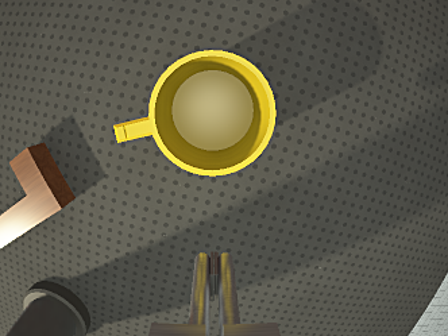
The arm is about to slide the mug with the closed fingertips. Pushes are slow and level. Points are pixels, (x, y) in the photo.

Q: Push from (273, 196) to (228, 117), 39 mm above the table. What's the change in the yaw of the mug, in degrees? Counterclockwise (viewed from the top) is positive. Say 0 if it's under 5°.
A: 9
